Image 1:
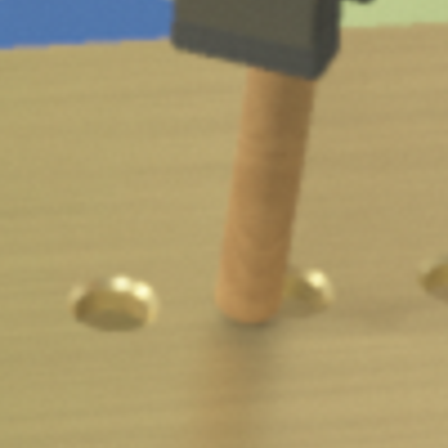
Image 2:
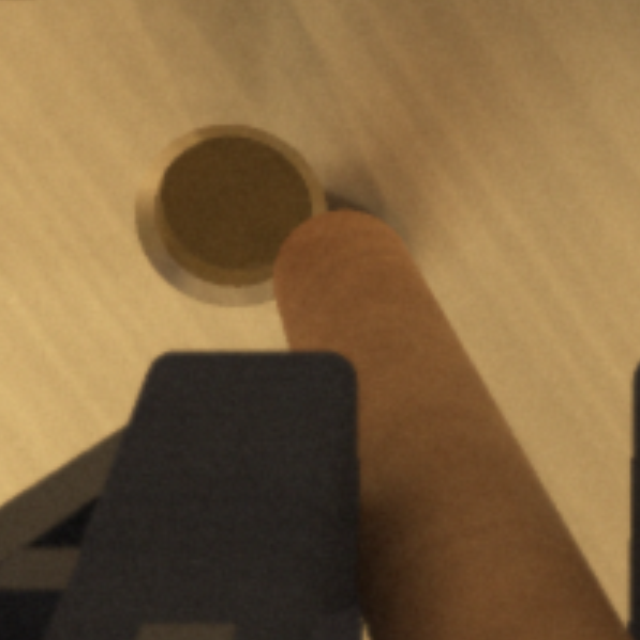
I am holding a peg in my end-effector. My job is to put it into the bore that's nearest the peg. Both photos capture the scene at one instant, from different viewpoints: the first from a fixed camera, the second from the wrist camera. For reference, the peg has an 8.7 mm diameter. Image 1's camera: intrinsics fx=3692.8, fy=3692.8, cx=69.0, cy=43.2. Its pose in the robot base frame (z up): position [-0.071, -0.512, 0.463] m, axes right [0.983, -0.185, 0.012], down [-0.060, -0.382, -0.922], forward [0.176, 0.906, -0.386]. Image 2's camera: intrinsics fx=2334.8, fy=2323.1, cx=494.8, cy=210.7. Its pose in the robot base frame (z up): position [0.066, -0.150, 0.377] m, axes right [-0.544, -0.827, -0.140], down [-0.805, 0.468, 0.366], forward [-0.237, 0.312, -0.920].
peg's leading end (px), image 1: [248, 297]
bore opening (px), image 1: [288, 291]
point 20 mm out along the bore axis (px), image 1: [300, 165]
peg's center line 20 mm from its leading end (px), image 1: [265, 188]
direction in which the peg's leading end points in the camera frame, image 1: [-0.07, 0.74, 0.67]
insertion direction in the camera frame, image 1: [-0.04, 0.84, 0.53]
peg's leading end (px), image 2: [343, 278]
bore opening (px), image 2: [231, 216]
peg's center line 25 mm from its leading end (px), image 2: [386, 382]
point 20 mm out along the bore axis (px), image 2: [191, 321]
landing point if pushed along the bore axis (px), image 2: [345, 266]
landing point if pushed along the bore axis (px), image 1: [246, 313]
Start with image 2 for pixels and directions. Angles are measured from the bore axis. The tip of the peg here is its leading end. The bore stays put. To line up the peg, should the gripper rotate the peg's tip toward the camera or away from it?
Rotate the tip 8° toward the camera.
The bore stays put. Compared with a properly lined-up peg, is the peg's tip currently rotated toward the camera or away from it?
The tip is rotated 8° away from the camera.
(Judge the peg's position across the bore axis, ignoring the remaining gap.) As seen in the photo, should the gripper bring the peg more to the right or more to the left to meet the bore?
It should bring it more to the left.
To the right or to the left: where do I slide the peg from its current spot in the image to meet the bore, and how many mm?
To the left, 8 mm
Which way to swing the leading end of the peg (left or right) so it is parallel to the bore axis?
right
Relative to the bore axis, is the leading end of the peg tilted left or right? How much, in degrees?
7° left
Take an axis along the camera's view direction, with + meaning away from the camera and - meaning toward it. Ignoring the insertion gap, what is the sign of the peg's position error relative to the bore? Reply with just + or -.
+
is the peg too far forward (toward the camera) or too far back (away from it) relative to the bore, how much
too far back, 1 mm
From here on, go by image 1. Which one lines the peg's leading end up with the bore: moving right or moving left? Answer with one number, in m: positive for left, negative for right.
-0.005
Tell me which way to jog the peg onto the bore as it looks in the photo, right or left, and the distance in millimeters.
Right, 5 millimeters
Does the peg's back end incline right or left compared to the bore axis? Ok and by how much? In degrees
3° right
